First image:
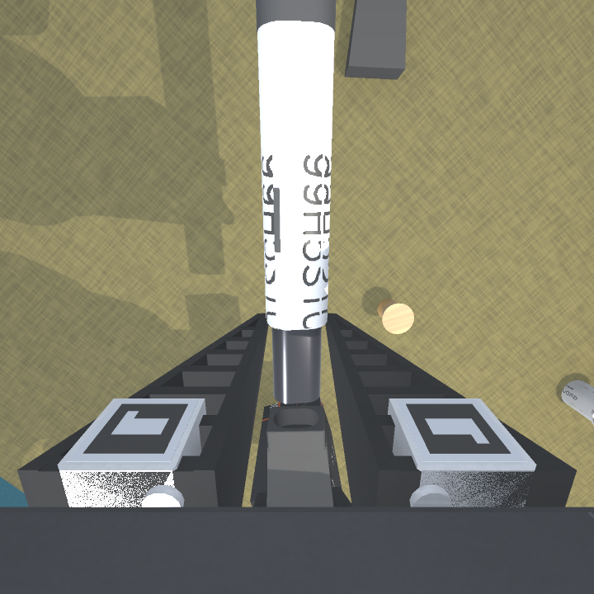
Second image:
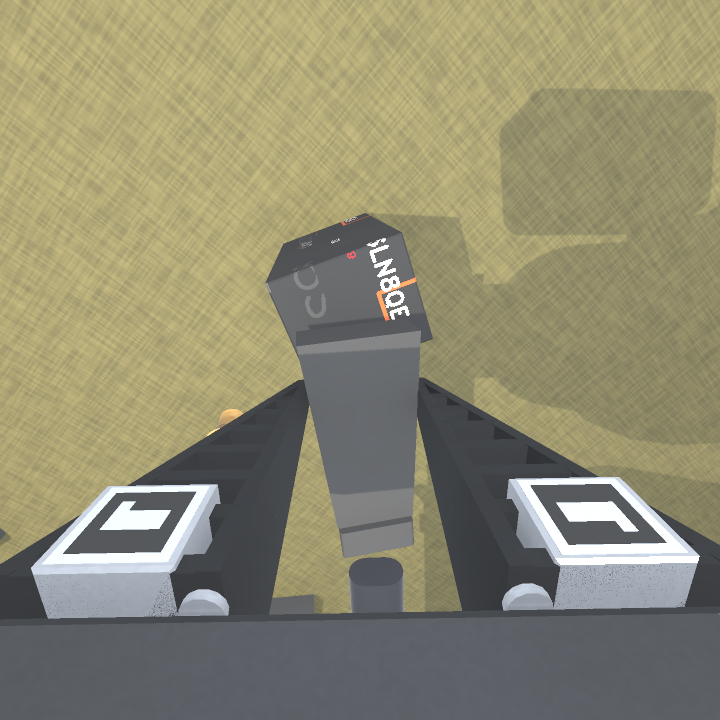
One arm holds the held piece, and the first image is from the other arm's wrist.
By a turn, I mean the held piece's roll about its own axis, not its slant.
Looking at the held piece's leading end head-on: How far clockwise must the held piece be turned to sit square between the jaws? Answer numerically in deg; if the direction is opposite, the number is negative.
-9

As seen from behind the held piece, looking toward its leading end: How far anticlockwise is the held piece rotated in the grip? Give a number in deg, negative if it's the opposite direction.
+9

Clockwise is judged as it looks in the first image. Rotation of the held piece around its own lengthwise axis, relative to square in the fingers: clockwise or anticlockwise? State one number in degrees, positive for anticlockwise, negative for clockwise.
-9

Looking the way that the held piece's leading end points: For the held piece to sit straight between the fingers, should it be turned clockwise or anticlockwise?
clockwise
